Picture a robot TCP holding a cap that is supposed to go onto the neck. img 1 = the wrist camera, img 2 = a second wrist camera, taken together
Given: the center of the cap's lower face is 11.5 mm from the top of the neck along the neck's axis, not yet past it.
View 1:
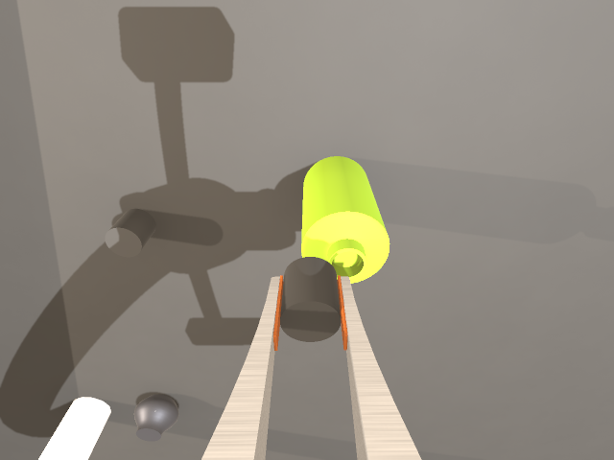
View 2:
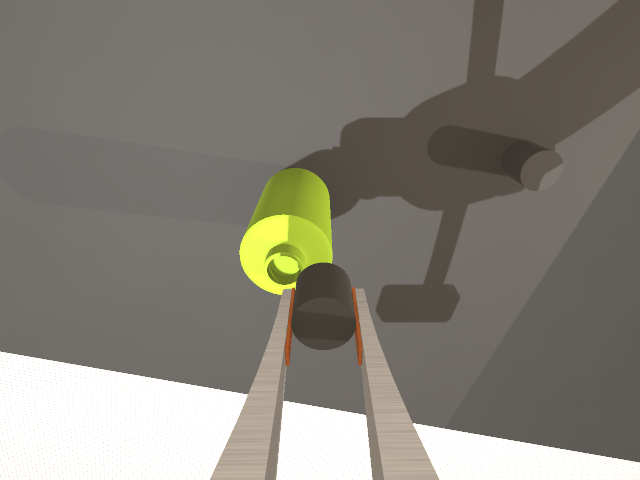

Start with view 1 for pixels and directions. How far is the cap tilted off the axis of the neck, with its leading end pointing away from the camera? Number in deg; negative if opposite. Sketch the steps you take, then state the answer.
If it were straight, the cap would be seen about 39° from end-on
It's seen about 42° from end-on
Its tail end leans 42 - 39 = 3° away from the camera, so its leading end points toward the camera
So: -3
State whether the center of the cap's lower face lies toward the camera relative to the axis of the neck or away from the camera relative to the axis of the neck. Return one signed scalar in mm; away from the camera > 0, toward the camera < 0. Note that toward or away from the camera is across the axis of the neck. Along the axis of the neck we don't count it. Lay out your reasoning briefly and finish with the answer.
View 1: leading end at (310, 276), neck at (347, 264)
View 2: leading end at (323, 286), neck at (283, 270)
Let g be the gap along the axis, d the offset away from view 1's camera, and s the offset to the right in view 1
s ≈ -19.2 mm
In view 1 it looks 3.1 mm out along the axis: 0.61 g + 0.79 d + 0.07 s = 3.1
In view 2 it looks 4.1 mm out along the axis: 0.54 g - 0.81 d + 0.24 s = 4.1
Solving: g = 11.4 mm, d = -3.2 mm
So: -3.2
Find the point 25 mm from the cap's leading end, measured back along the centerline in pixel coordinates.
(310, 315)
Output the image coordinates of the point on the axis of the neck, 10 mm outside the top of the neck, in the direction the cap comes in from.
(349, 277)
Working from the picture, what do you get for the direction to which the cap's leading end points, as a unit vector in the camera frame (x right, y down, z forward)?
[-0.01, -0.58, 0.81]
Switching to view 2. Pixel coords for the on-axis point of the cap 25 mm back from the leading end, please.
(323, 319)
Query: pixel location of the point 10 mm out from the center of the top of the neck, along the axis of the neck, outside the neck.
(281, 282)
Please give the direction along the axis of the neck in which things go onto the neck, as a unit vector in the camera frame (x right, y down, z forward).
[-0.01, -0.47, 0.88]
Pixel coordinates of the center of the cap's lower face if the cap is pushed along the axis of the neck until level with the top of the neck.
(323, 273)
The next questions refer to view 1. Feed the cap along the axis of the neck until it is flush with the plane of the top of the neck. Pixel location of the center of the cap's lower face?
(310, 262)
